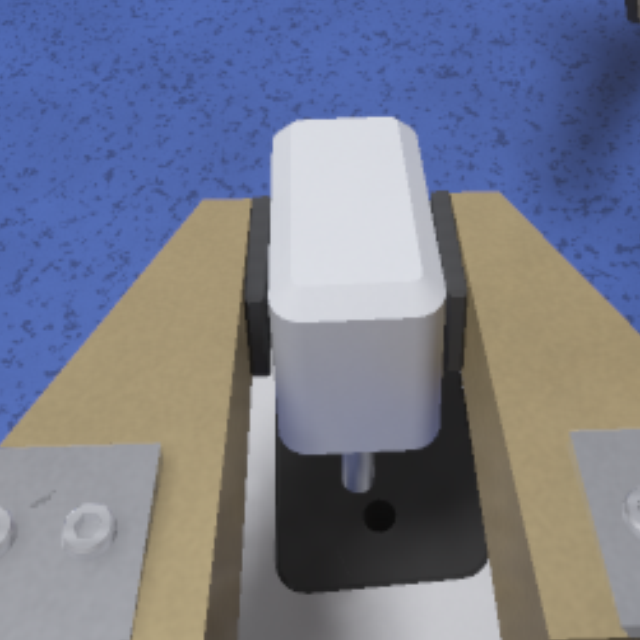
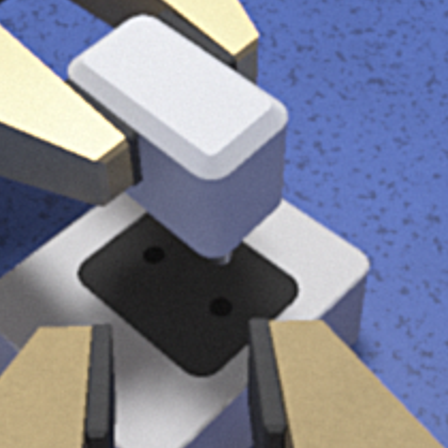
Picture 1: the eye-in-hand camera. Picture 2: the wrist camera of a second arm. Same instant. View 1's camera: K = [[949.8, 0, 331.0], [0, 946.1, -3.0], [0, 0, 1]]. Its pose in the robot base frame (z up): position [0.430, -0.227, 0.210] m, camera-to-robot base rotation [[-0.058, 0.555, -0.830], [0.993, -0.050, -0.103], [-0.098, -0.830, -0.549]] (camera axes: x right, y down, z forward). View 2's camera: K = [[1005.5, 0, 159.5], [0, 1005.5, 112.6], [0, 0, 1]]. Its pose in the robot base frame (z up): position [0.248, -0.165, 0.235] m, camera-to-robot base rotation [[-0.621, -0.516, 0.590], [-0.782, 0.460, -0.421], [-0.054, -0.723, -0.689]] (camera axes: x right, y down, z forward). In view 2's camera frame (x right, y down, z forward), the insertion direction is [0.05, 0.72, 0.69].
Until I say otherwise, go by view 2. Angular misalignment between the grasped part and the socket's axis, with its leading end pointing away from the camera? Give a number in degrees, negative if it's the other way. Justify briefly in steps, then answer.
If it were straight, the grasped part would be seen about 40° from end-on
It's seen about 34° from end-on
Its top leans 40 - 34 = 6° nearer to the camera, so its leading end points further from the camera
=> 6

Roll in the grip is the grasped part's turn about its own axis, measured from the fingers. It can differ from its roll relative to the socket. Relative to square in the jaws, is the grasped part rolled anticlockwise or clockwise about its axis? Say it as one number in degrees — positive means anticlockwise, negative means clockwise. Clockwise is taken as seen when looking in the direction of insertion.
1

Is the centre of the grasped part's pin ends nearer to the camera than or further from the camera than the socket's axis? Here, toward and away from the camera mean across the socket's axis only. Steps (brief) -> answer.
View 2: leading end at [184, 227], socket at [186, 280]
View 1: leading end at [354, 419], socket at [374, 454]
Let g be the gap along the axis, d the offset away from view 2's camera, and s the offset to the right in view 2
s ≈ 0.2 mm
In view 2 it looks 10.2 mm out along the axis: 0.6 g + 0.8 d = 10.2
In view 1 it looks 4.9 mm out along the axis: 0.51 g - 0.61 d + 0.61 s = 4.9
Solving: g = 13.0 mm, d = 3.0 mm
=> Further

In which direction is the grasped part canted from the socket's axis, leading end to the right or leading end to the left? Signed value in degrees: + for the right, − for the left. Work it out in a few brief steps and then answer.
Leading end at [184, 227]
30 mm back along its center line: [177, 131]
If it were straight, that would be at [177, 117]
The difference has a component of 1.1 px to the left
At about 5.73 px/mm, that's 1.1 / 5.73 = 0.2 mm
Its top leans asin(0.2 / 30) = 0° that way
=> 0

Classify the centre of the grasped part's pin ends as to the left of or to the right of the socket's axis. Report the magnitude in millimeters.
0.2 mm right

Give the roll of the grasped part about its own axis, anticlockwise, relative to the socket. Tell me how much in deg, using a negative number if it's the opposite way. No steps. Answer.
0

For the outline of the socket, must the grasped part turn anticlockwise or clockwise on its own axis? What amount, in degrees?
0°

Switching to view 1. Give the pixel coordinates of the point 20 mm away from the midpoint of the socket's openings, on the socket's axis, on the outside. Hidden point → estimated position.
[363, 375]

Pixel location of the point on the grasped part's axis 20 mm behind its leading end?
[352, 322]

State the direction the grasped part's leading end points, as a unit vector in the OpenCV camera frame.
[0.02, 0.87, 0.48]

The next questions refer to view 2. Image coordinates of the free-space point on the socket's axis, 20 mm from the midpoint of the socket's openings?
[182, 215]

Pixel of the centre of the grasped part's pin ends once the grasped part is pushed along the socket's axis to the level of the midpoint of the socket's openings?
[186, 268]

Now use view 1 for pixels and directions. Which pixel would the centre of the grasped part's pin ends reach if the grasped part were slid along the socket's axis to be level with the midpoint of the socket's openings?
[361, 468]

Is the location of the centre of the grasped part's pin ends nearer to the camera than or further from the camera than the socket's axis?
Nearer

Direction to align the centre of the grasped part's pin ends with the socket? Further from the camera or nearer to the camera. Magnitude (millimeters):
2.0 mm further

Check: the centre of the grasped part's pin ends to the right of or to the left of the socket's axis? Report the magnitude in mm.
2.3 mm left

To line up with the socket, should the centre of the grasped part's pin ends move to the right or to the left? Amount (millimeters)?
2.3 mm right

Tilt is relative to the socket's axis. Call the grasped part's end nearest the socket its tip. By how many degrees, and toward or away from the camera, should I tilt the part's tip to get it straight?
4 degrees, away from the camera.

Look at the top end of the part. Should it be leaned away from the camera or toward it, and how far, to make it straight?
Toward the camera, 4 degrees
